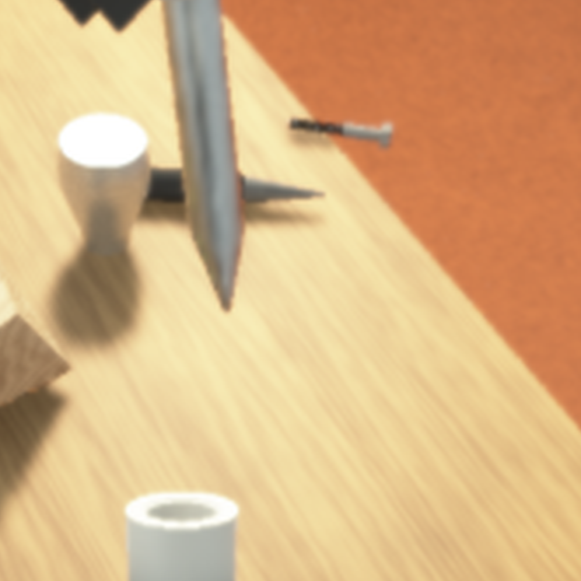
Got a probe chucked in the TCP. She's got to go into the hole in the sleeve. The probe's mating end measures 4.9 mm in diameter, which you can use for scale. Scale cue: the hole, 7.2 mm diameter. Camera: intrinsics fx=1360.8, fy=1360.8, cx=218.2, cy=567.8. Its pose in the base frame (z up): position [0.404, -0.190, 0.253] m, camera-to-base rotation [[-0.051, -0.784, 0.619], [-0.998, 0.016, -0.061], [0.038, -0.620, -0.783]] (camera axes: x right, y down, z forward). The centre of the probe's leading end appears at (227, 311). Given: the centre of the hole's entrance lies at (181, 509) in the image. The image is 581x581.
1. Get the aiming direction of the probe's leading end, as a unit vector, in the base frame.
[-0.42, -0.13, -0.90]
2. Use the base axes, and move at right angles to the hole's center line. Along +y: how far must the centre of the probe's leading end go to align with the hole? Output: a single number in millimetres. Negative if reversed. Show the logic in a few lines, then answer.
Move right ≈ -4.2 mm, along [-0.05, -1.00, 0.03]
Move to the far side ≈ 2.0 mm, along [0.85, -0.05, -0.52]
y: -4.2 × -1.0 + 2.0 × -0.05 = 4.1 mm
Answer: 4.1
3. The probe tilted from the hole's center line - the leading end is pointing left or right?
right
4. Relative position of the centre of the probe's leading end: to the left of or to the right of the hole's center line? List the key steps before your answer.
Leading end at (227, 311), hole at (181, 509)
Gap along the axis ≈ 19.2 mm
Pushed straight in, it lands at (225, 515)
Its miss has a component of 44.0 px right
Scale that way ≈ 10.52 px/mm
Offset = 44.0 / 10.52 = 4.2 mm
Answer: right
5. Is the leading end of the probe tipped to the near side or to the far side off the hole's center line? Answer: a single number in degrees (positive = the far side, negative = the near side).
7
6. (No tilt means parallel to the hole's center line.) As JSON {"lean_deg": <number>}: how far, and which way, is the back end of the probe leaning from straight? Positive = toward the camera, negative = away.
{"lean_deg": 7}
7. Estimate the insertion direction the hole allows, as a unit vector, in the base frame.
[-0.52, 0.00, -0.85]
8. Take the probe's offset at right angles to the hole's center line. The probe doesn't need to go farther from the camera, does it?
Yes, it does.
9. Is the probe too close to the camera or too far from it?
Too close
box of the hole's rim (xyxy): [144, 498, 219, 520]
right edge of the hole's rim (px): (219, 509)
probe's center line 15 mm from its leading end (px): (207, 139)
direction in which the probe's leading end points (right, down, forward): [0.12, 0.88, 0.45]
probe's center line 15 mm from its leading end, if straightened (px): (228, 135)
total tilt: 10 degrees
